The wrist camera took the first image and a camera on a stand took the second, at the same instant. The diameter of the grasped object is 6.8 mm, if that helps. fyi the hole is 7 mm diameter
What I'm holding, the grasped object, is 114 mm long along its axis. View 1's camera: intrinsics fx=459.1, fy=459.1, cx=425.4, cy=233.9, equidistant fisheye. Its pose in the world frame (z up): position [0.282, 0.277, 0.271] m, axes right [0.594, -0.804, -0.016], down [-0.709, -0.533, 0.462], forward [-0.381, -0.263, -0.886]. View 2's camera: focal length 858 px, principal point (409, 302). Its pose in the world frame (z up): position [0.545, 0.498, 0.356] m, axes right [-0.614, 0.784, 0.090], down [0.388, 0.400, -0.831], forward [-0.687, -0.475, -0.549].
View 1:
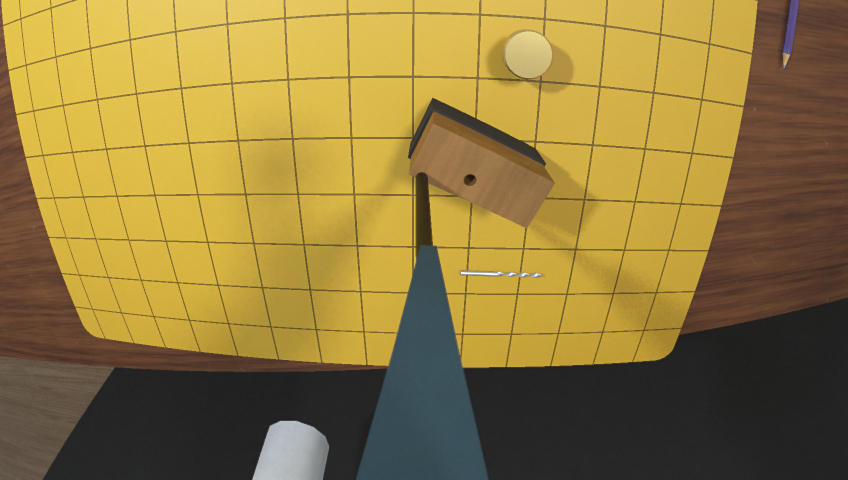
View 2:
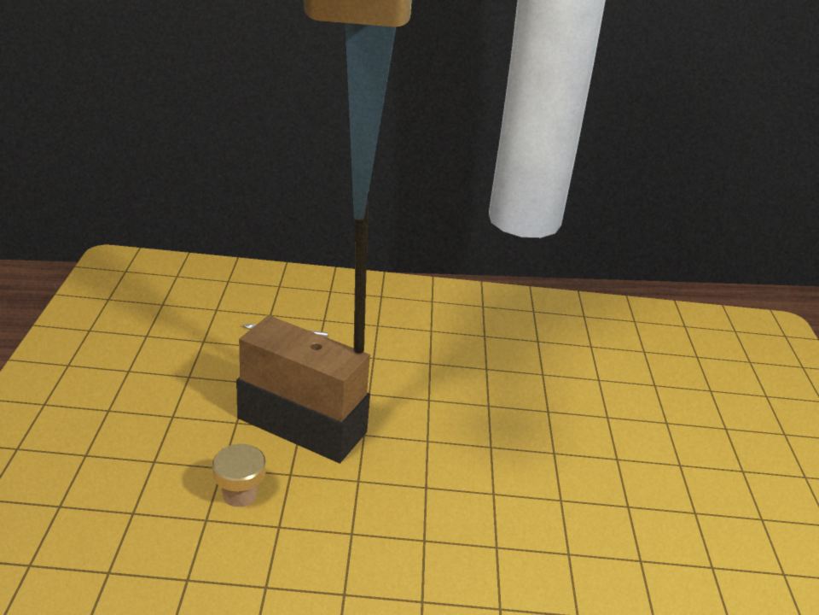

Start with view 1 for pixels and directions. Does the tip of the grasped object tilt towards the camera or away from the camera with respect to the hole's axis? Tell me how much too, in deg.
away, 1 deg

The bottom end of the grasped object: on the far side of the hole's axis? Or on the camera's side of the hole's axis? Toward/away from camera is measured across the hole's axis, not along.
camera's side

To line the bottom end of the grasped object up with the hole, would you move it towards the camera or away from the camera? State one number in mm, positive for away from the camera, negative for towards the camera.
3.9

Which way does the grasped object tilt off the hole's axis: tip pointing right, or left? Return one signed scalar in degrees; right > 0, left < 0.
-2

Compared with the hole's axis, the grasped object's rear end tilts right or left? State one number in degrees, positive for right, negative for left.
2

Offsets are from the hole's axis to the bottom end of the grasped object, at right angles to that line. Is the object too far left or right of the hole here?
left

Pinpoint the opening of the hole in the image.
(470, 180)

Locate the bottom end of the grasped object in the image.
(421, 178)

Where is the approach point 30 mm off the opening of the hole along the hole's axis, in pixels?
(474, 202)

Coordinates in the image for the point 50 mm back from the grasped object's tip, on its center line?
(423, 214)

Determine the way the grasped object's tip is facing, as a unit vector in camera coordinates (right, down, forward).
[-0.02, -0.44, 0.90]

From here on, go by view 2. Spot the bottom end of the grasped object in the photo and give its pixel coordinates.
(358, 350)

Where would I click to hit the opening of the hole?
(316, 346)

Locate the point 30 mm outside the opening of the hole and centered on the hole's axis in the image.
(317, 306)

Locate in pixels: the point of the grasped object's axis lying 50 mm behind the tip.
(360, 283)

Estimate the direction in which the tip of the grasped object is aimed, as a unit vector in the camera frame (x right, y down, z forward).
[-0.05, 0.82, 0.57]

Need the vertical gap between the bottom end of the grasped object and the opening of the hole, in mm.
1.5 mm

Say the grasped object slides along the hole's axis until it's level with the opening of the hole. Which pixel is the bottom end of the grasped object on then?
(358, 351)

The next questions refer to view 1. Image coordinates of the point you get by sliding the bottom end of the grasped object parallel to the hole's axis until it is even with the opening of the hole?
(421, 177)
